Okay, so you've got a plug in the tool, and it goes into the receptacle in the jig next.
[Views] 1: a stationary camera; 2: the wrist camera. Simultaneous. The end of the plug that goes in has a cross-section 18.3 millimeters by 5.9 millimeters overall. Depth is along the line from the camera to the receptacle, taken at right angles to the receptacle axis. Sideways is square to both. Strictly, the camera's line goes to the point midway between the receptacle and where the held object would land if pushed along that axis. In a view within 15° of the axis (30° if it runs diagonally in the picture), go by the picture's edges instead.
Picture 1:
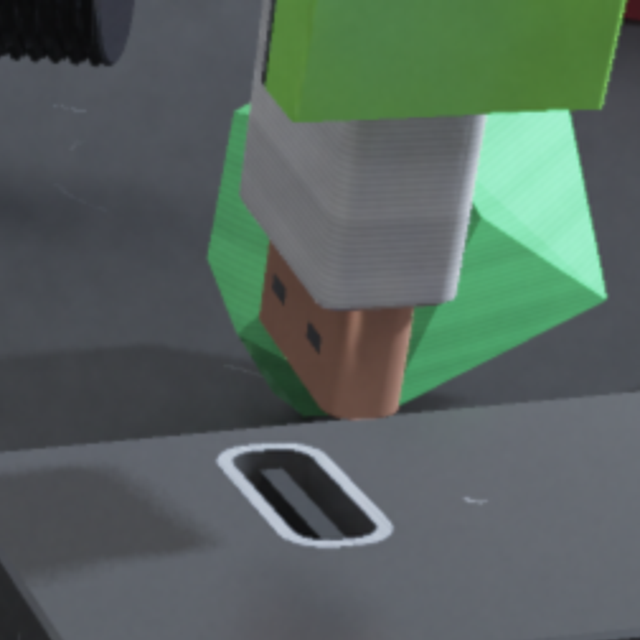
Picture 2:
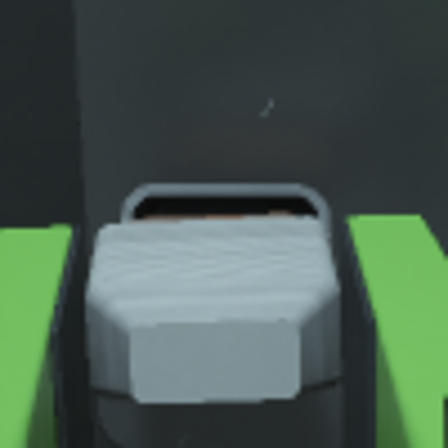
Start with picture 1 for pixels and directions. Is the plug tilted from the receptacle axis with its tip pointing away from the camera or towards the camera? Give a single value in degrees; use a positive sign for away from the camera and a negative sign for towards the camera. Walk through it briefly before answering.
If it were straight, the plug would be seen about 71° from end-on
It's seen about 64° from end-on
Its tail end leans 71 - 64 = 7° towards the camera, so its tip points away from the camera
So: 7
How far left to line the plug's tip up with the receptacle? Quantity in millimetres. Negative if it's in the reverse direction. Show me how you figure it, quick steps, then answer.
Tip at (326,363), receptacle at (302,493)
Gap along the axis ≈ 10.2 mm
Pushed straight in, it lands at (318,491)
Its miss has a component of 15.4 px right
Scale that way ≈ 13.15 px/mm
Offset = 15.4 / 13.15 = 1.2 mm
So: 1.2
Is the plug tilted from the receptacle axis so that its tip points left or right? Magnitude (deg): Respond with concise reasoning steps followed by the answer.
Tip at (326,363)
10 mm back along its center line: (345,238)
If it were straight, that would be at (334,232)
The difference has a component of 10.5 px right
At about 13.78 px/mm, that's 10.5 / 13.78 = 0.8 mm
Its tail end leans asin(0.8 / 10) = 5° that way, so its tip points left
So: left, 5°
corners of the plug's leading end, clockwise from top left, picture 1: (251,312), (324,307), (406,418), (328,423)
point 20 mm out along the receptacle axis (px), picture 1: (318,236)
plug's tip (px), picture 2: (211,245)
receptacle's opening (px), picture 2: (225,225)
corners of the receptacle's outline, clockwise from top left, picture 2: (131,194), (318,194), (319,257), (134,256)
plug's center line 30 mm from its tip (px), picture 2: (214,349)
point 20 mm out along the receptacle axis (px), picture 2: (199,292)
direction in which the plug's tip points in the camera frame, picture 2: [-0.06, -0.28, 0.96]
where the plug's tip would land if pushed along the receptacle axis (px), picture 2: (224,213)
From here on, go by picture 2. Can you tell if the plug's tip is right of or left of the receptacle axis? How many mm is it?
left, 0.5 mm
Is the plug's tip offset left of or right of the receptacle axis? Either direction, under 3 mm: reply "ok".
ok
